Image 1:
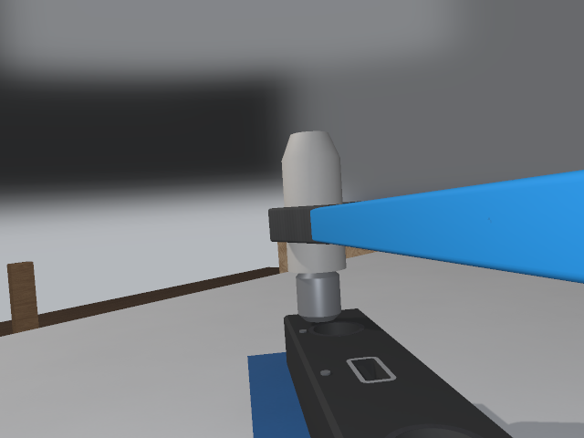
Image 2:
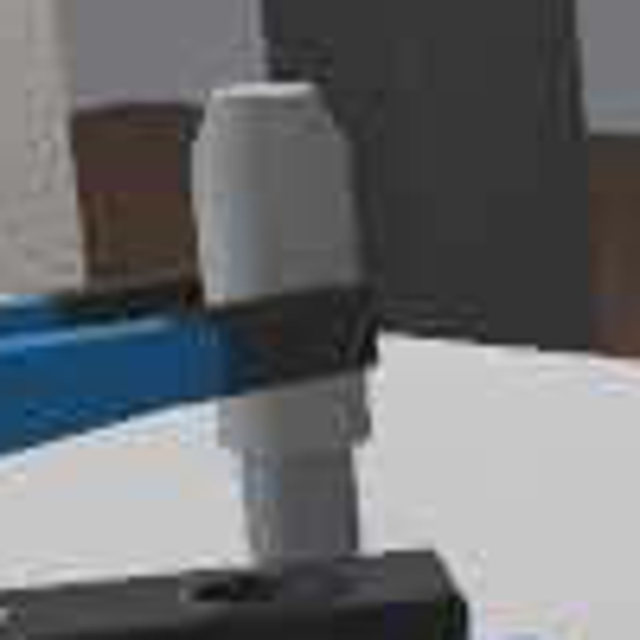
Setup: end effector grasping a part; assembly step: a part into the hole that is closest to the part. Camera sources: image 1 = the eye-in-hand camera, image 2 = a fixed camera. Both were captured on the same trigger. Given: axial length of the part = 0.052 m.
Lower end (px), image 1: (319, 318)
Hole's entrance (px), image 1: (336, 328)
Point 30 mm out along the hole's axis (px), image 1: (328, 216)
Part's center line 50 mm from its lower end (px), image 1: (309, 140)
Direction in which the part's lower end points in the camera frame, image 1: [0.06, 1.00, 0.02]
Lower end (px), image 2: (307, 564)
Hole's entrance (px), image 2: (248, 590)
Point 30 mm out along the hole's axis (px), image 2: (219, 316)
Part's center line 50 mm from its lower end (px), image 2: (264, 105)
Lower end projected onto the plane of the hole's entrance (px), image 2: (308, 577)
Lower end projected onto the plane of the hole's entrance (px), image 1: (320, 323)
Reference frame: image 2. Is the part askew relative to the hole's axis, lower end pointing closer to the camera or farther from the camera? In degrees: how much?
Farther, 1 degree
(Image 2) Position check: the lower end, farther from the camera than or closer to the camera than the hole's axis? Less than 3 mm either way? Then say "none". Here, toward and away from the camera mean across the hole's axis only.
Farther
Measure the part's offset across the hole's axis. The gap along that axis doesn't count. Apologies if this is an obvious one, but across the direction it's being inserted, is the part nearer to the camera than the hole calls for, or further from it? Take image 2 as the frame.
further
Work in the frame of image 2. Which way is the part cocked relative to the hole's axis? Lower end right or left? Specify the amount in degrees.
0 degrees
